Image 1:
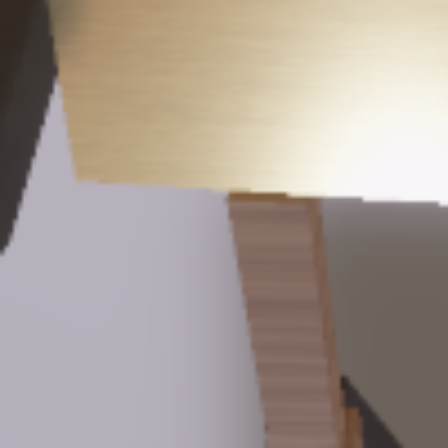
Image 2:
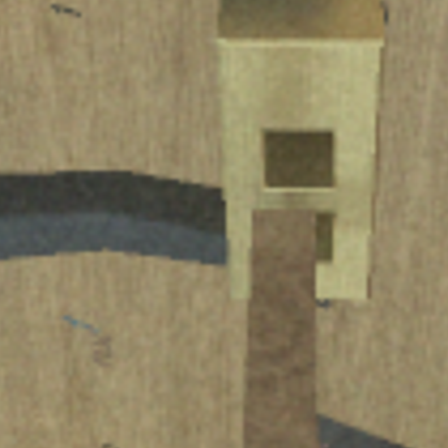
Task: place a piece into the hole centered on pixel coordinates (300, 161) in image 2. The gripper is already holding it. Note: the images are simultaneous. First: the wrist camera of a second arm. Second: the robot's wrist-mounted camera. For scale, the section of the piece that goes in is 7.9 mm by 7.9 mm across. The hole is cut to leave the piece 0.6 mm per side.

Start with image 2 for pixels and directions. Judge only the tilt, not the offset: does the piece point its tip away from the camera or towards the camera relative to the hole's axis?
away

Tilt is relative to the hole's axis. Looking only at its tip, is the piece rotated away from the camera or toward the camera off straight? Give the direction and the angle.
Away from the camera, 3°

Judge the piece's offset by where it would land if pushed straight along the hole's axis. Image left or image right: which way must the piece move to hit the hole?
Image right

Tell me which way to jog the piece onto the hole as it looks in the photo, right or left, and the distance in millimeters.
Right, 2.0 millimeters

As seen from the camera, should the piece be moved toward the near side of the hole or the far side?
near

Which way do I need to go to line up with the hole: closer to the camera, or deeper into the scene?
Closer to the camera.
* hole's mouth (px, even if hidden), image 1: (344, 118)
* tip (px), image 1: (270, 167)
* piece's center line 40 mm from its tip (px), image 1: (302, 396)
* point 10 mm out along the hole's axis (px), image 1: (344, 185)
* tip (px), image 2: (283, 232)
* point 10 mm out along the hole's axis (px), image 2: (299, 211)
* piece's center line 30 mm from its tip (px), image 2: (281, 393)
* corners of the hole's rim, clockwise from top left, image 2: (264, 131), (336, 132), (334, 189), (265, 189)
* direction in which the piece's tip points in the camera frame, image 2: [-0.02, -0.70, 0.72]
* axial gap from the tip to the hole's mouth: 5.3 mm
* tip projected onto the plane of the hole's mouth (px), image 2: (284, 206)
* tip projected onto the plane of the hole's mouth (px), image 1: (268, 130)
